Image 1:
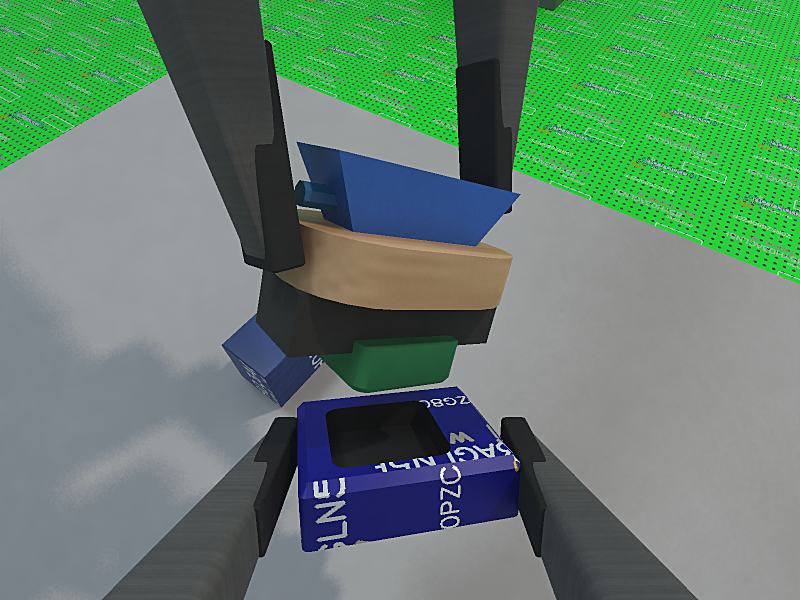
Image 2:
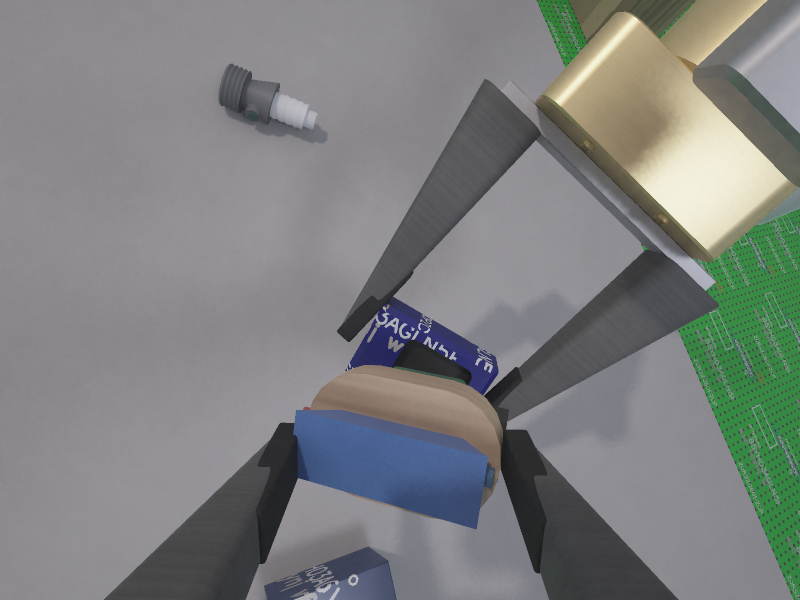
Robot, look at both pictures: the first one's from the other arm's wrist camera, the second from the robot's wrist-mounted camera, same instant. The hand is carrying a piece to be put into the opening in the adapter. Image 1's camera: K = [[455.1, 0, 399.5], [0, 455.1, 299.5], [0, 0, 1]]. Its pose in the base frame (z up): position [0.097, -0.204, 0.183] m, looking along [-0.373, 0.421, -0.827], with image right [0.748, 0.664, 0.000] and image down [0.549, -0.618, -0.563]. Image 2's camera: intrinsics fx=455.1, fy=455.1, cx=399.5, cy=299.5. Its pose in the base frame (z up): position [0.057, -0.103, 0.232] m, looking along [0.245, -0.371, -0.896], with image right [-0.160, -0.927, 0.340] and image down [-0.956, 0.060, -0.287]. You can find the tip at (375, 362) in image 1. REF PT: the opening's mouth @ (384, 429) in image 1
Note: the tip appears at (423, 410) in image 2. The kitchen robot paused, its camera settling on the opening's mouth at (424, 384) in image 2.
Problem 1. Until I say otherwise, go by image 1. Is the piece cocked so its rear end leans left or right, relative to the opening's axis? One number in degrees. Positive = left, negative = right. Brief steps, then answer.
Tip at (375, 362)
30 mm back along its center line: (400, 248)
If it were straight, that would be at (373, 244)
The difference has a component of 27.1 px right
At about 4.19 px/mm, that's 27.1 / 4.19 = 6.5 mm
Its rear end leans asin(6.5 / 30) = 13° that way, so its tip points left
Final answer: -13

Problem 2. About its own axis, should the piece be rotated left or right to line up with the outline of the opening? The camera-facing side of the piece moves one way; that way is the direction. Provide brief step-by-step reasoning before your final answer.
Across its tip, its midline runs from (328, 366) to (416, 358)
Matched to the opening, that would run from (322, 356) to (425, 367)
So it's rolled about 24° right
Final answer: Left

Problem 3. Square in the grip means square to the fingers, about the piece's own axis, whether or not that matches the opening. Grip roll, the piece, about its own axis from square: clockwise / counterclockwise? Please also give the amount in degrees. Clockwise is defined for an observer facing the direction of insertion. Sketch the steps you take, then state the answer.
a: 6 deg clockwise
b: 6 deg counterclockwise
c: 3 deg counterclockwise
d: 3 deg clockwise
Across its tip, its midline runs from (328, 366) to (416, 358)
Square in the fingers, that would run from (332, 369) to (412, 356)
So it's rolled about 6° clockwise
Final answer: a

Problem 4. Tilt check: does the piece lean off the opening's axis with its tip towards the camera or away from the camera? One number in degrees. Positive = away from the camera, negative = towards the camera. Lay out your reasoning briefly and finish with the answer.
If it were straight, the piece would be seen about 68° from end-on
It's seen about 67° from end-on
Its rear end leans 68 - 67 = 1° towards the camera, so its tip points away from the camera
Final answer: +1

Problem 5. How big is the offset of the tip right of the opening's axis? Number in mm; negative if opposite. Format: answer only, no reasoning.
-1.9

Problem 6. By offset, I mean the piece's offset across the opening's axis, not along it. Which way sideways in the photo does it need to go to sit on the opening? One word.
right
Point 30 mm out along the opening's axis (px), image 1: (382, 321)
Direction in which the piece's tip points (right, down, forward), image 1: [-0.22, 0.94, 0.26]
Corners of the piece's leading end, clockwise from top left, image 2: (393, 366), (466, 381), (455, 455), (383, 437)
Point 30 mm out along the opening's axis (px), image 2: (416, 421)
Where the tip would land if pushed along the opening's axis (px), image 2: (428, 387)
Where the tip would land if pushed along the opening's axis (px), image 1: (376, 430)

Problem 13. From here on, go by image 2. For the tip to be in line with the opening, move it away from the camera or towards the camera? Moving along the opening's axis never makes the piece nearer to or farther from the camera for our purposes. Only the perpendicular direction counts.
Towards

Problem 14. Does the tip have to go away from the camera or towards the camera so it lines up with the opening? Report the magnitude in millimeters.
0.9 mm towards
